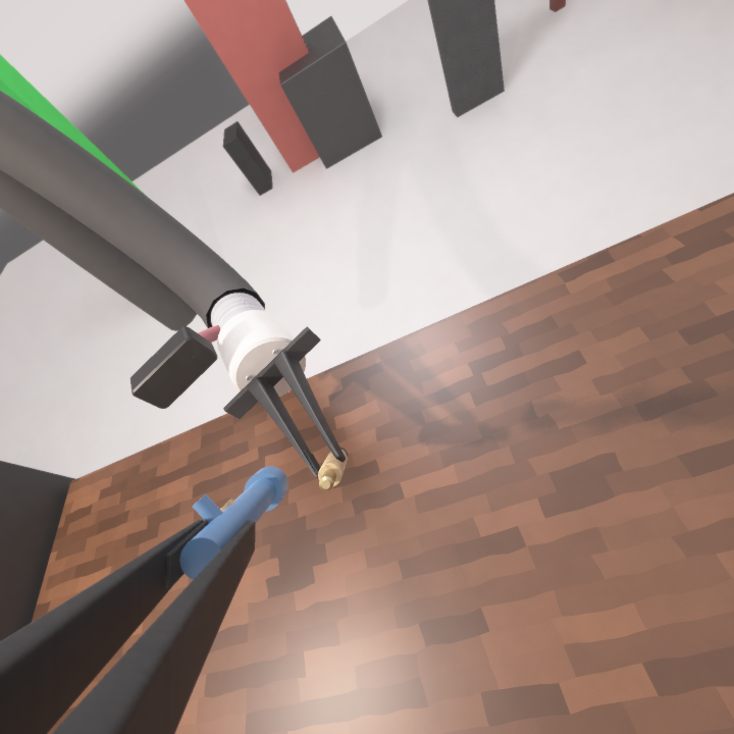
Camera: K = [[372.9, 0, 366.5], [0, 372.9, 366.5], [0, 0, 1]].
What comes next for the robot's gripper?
Shift the held piece 24 mm right and 10 mm toward the bottom of the picture. Then guide it straight on.
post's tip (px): (325, 484)
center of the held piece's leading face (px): (270, 484)
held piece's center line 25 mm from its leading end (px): (256, 499)
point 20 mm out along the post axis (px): (321, 495)
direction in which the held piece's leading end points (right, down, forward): [-0.01, 0.04, 1.00]
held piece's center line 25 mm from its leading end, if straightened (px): (254, 501)
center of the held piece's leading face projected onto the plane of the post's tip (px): (285, 468)
